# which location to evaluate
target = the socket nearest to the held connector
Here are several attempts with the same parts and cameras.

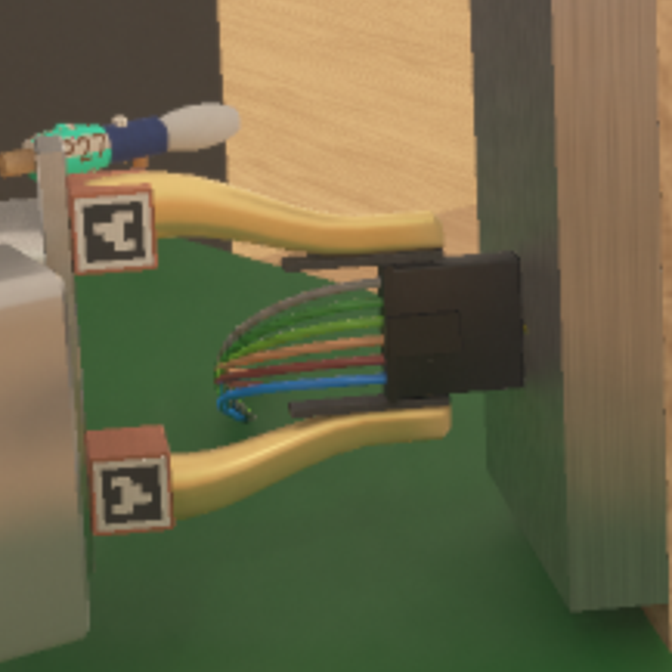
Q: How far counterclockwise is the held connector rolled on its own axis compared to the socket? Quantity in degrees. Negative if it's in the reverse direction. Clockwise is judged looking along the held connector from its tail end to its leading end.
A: 0
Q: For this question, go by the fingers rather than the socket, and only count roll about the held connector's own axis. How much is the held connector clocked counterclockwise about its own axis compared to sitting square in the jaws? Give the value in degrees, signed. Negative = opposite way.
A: 0
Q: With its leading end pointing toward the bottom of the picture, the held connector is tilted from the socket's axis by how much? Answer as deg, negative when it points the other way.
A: 0
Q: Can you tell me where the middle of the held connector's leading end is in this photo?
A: [518, 319]
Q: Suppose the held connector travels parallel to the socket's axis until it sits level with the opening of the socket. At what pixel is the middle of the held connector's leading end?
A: [518, 319]

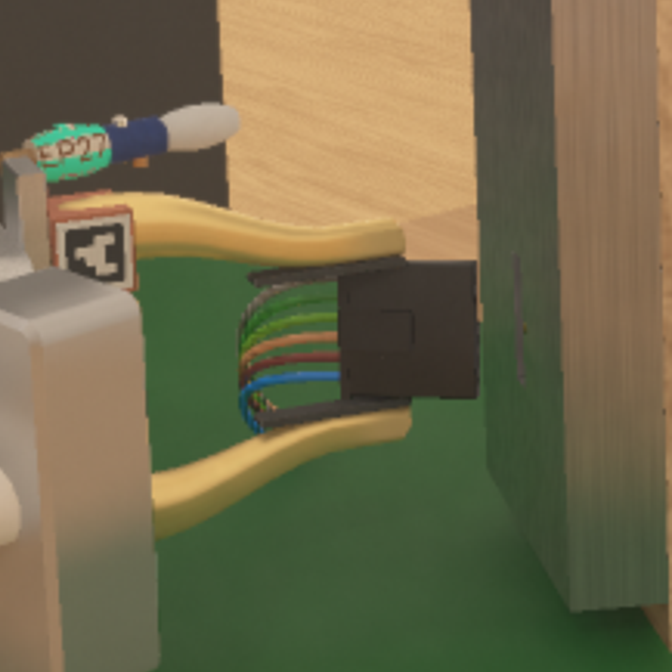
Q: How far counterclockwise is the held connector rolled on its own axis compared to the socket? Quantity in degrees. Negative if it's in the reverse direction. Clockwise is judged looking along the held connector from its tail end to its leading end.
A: +12
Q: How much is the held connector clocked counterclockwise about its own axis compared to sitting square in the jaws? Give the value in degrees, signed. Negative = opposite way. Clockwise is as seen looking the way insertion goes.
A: +12
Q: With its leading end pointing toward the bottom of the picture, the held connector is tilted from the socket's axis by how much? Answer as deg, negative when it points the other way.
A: +6
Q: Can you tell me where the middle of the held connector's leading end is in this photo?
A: [477, 329]
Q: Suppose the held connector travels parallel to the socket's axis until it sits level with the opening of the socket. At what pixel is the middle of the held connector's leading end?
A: [521, 326]

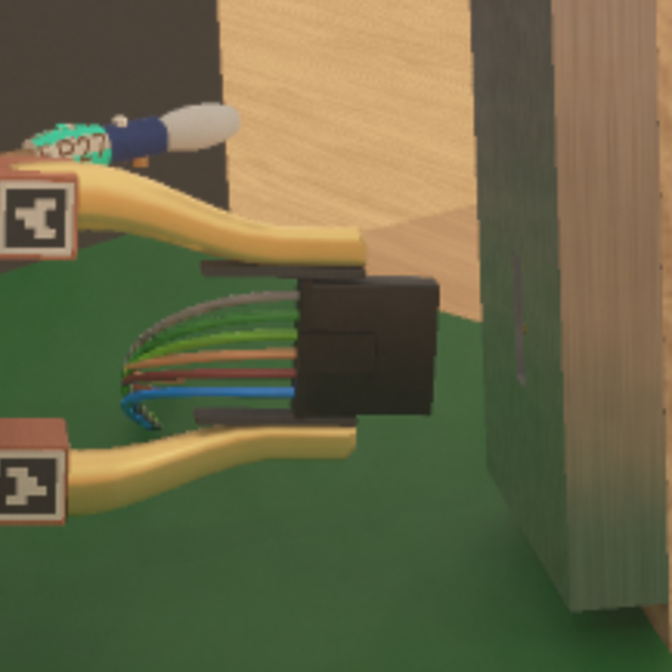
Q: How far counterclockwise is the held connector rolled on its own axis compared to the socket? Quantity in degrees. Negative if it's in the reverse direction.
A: 0
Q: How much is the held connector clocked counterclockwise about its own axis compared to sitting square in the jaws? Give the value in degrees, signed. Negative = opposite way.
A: 0
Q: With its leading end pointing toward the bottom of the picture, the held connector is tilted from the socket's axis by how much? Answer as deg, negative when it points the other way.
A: +5
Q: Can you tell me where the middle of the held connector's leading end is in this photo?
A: [433, 346]
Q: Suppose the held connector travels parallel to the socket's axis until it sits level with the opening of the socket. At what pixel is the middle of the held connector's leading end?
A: [524, 338]
